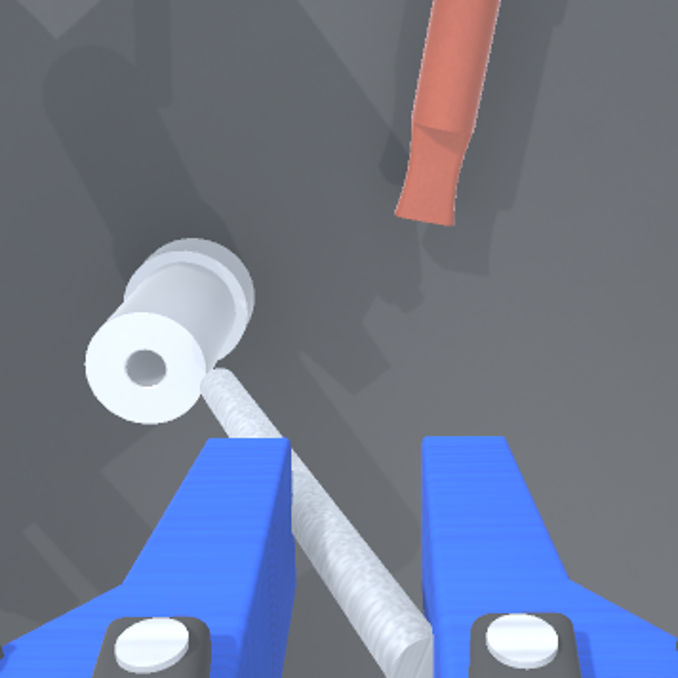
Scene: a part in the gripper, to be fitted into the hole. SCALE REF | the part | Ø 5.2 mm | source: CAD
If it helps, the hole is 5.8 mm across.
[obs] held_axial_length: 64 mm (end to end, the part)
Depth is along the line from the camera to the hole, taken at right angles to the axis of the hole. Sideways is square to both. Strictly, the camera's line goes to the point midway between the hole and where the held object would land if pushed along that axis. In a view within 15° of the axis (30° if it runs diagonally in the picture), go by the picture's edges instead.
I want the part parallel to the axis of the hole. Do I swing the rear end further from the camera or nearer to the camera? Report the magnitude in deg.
14° further

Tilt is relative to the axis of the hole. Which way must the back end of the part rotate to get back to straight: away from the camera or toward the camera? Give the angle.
Away from the camera, 14°

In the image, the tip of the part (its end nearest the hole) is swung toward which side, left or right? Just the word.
left

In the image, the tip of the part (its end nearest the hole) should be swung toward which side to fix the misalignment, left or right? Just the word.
right
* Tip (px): [218, 385]
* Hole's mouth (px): [145, 369]
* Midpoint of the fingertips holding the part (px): [357, 514]
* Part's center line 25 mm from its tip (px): [272, 460]
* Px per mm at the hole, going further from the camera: 6.3
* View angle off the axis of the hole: 27°
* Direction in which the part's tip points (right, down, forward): [-0.43, -0.23, 0.87]
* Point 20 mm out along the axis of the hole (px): [102, 432]
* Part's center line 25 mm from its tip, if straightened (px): [178, 474]
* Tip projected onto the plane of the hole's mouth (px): [221, 377]
